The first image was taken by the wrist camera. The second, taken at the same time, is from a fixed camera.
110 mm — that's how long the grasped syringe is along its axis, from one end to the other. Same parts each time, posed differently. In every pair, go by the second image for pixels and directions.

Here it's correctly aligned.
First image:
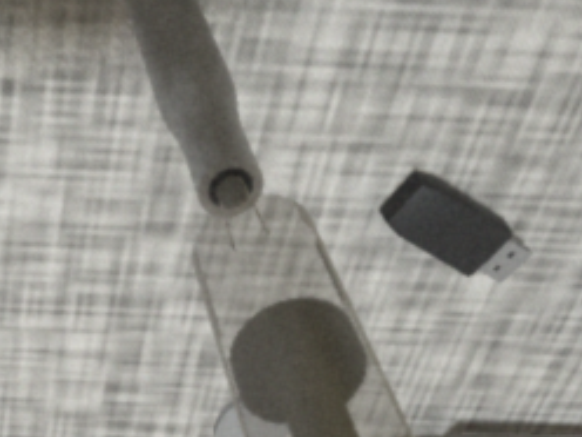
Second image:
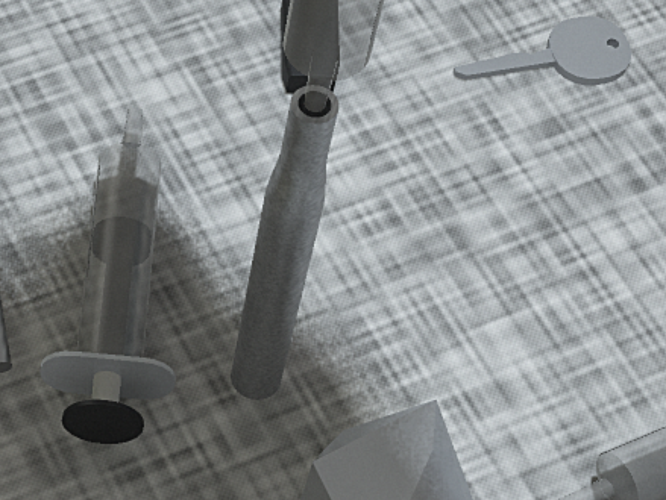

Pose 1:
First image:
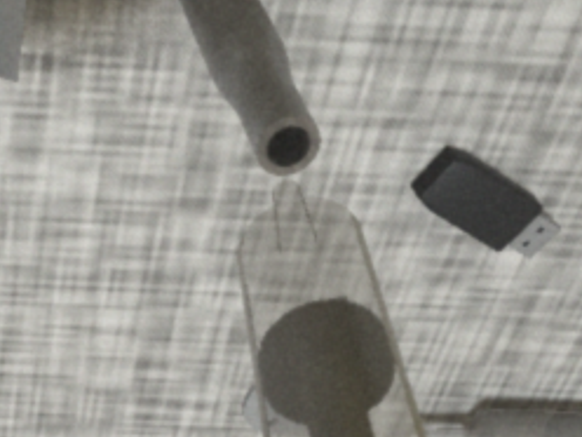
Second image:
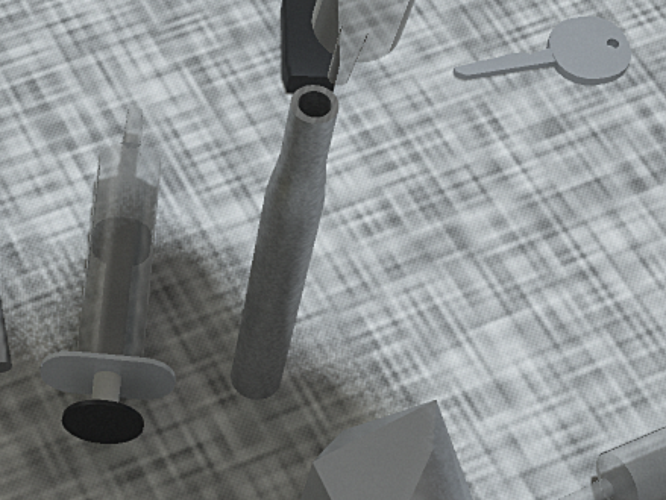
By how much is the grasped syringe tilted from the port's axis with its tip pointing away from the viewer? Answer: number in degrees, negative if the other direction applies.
5

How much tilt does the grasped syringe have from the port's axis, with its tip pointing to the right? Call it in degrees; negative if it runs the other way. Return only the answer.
-4

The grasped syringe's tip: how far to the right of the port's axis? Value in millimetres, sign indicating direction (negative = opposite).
3.8

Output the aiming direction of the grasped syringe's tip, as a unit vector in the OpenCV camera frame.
[-0.05, 0.37, 0.93]

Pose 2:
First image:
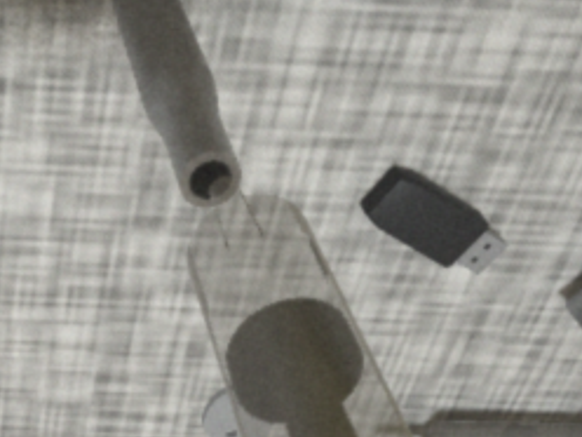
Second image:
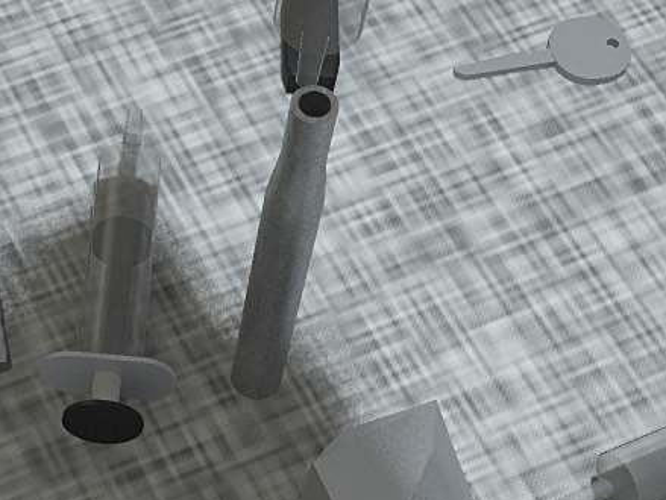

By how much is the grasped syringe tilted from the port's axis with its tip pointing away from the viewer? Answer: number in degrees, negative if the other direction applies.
0

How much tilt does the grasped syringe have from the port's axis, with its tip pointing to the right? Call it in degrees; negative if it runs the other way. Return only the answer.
0

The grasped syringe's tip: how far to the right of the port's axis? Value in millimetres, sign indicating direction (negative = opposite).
-2.8

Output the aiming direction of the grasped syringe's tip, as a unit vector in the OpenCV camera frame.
[0.00, 0.47, 0.88]
